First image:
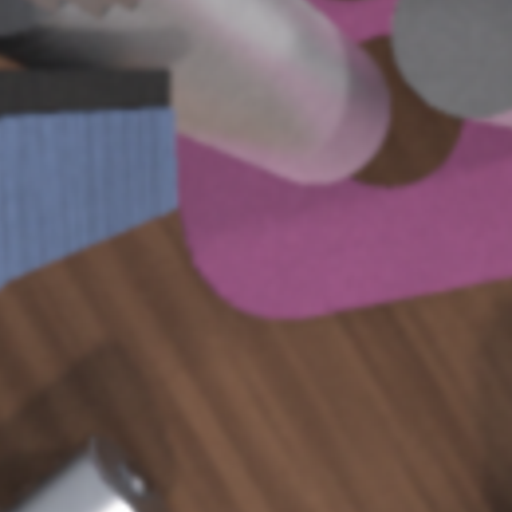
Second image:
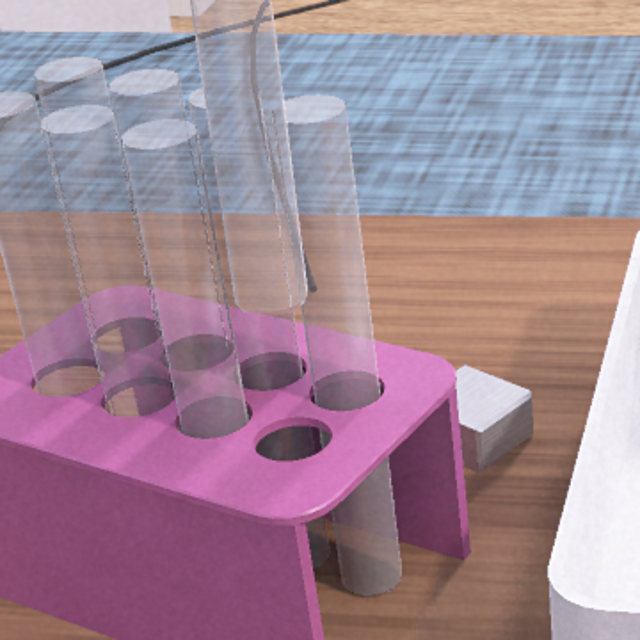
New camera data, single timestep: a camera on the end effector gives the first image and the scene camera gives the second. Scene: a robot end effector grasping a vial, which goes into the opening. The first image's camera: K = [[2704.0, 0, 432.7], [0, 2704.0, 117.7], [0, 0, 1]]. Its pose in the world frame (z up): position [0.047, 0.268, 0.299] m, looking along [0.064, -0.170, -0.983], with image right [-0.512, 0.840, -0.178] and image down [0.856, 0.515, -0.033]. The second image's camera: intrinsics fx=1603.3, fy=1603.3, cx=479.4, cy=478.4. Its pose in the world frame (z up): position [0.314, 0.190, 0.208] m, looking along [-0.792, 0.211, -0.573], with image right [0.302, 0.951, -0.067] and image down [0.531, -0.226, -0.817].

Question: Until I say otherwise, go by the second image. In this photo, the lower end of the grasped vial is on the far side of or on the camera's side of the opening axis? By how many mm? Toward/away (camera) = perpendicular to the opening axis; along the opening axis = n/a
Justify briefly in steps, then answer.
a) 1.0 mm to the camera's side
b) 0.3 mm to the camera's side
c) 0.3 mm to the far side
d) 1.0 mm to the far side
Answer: Tip at (272, 302), opening at (292, 438)
Gap along the axis ≈ 29.1 mm
Pushed straight in, it lands at (294, 441)
Its miss has a component of 2.8 px towards the camera
Scale that way ≈ 2.94 px/mm
Offset = 2.8 / 2.94 = 1.0 mm
=> a
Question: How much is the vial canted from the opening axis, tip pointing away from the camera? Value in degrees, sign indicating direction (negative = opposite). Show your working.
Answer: If it were straight, the vial would be seen about 62° from end-on
It's seen about 67° from end-on
Its tail end leans 67 - 62 = 5° away from the camera, so its tip points towards the camera
=> -5
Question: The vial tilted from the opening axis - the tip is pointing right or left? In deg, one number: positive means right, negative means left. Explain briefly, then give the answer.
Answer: Tip at (272, 302)
30 mm back along its center line: (249, 134)
If it were straight, that would be at (246, 140)
The difference has a component of 3.9 px right
At about 6.14 px/mm, that's 3.9 / 6.14 = 0.6 mm
Its tail end leans asin(0.6 / 30) = 1° that way, so its tip points left
=> -1
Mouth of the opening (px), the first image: (388, 110)
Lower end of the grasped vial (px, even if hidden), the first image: (317, 109)
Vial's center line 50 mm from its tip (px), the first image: (204, 39)
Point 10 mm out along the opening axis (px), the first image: (367, 106)
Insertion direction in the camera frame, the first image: [0.18, 0.03, 0.98]
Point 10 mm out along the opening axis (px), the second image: (285, 393)
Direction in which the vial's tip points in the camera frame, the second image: [0.06, 0.87, 0.50]
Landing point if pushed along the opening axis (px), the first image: (384, 120)
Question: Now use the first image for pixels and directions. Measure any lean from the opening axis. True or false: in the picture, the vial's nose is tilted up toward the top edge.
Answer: False
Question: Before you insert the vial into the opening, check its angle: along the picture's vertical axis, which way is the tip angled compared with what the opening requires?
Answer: Down
